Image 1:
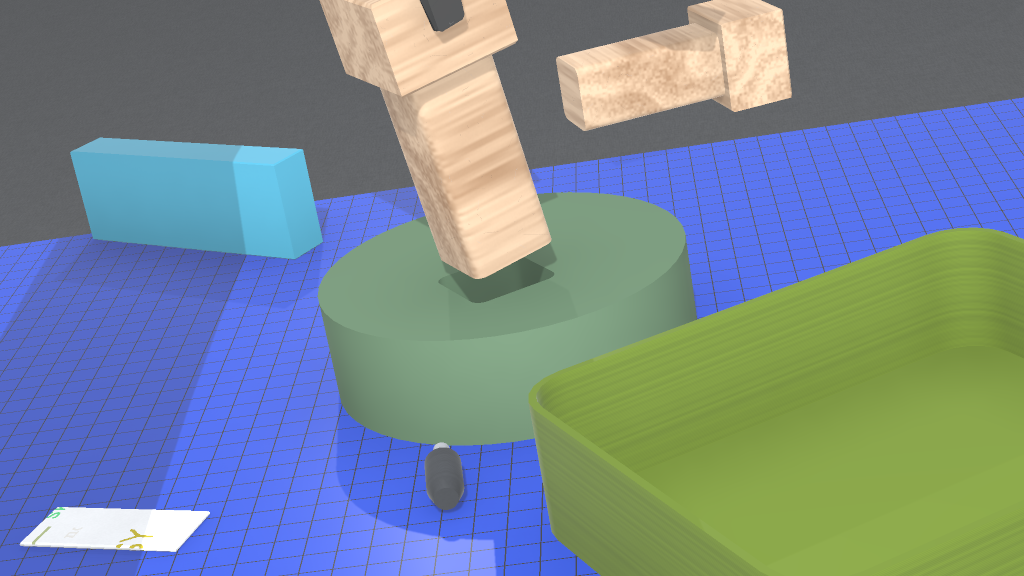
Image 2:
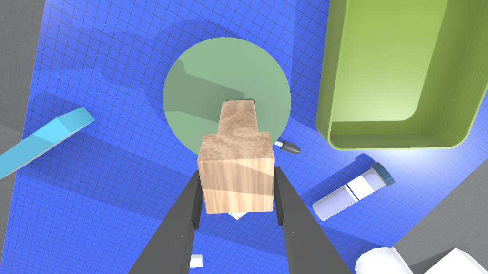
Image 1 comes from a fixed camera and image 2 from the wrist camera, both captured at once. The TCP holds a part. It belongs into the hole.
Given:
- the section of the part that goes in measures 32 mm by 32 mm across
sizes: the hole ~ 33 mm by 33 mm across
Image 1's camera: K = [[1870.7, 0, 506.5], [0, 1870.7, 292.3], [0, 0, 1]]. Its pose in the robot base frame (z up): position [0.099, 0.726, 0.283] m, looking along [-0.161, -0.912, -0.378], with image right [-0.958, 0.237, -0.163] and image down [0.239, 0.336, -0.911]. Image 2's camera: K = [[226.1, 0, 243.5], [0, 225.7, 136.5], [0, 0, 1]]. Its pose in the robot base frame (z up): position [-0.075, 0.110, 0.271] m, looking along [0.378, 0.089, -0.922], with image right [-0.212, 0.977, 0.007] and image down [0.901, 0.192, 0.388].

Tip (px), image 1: [495, 249]
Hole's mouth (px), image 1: [495, 277]
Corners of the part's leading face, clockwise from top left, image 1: [437, 258], [512, 218], [555, 240], [478, 281]
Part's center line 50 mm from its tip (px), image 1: [452, 121]
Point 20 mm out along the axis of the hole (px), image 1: [486, 225]
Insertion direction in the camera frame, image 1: [0.16, 0.91, 0.38]
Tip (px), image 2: [239, 115]
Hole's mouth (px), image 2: [240, 114]
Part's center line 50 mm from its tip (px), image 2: [238, 141]
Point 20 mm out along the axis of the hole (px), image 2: [240, 120]
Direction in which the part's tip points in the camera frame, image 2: [-0.01, -0.52, 0.85]
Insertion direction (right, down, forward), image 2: [-0.01, -0.39, 0.92]
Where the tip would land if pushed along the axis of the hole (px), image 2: [239, 112]
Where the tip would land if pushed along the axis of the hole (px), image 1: [500, 274]

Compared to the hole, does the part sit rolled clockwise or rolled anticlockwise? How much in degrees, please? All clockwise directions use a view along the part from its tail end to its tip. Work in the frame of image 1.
0°

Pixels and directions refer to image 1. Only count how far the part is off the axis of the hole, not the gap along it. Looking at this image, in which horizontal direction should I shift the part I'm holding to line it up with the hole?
To the left.

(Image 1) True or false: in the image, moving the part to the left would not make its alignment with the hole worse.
True

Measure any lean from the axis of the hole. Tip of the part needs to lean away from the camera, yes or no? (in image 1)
No

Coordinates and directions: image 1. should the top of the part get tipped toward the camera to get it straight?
no

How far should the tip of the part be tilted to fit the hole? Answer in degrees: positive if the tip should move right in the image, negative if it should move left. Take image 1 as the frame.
-8°

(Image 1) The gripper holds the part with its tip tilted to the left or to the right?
The tip is tilted to the right.
